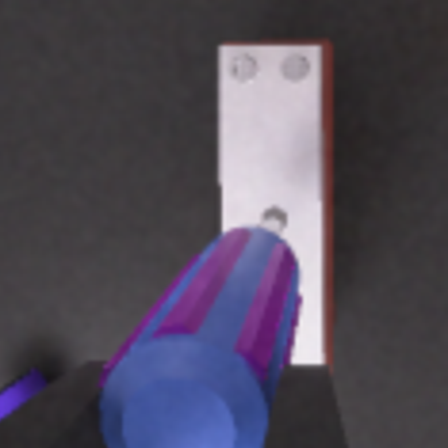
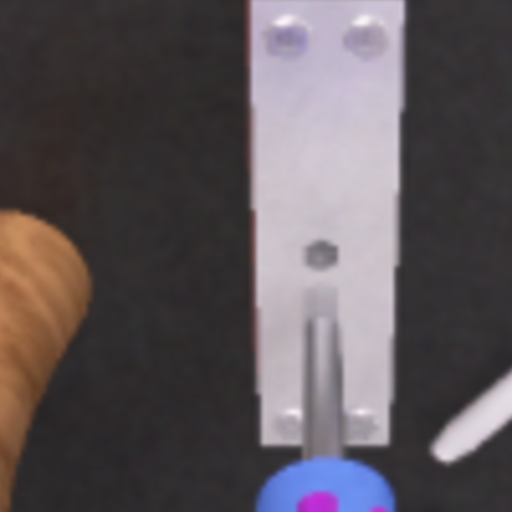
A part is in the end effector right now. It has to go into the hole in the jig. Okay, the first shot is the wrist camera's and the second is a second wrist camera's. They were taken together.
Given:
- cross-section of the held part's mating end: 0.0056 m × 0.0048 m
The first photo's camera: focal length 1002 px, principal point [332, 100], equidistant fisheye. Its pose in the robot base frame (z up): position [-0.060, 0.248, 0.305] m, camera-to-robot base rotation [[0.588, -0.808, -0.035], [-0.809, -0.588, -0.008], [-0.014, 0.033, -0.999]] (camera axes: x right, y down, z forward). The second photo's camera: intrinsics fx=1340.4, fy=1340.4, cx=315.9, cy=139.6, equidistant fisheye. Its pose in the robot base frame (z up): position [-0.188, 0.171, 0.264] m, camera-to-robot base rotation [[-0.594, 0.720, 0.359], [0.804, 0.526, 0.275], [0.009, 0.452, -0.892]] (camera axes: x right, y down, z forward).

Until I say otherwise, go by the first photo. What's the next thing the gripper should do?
It's lined up and straight, so slide it straight in.
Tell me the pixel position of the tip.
[271, 229]
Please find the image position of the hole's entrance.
[274, 219]
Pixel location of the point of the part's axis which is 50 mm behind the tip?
[248, 277]
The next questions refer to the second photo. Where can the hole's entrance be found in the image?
[320, 255]
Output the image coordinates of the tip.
[321, 294]
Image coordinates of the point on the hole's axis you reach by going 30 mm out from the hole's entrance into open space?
[323, 366]
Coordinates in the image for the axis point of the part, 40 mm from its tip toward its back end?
[324, 464]
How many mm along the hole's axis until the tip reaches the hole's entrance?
12 mm
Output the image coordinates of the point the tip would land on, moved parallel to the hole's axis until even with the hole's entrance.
[320, 253]
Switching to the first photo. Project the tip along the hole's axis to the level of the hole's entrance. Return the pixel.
[275, 220]
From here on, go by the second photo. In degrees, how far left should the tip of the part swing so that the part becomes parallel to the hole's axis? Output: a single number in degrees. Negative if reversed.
0
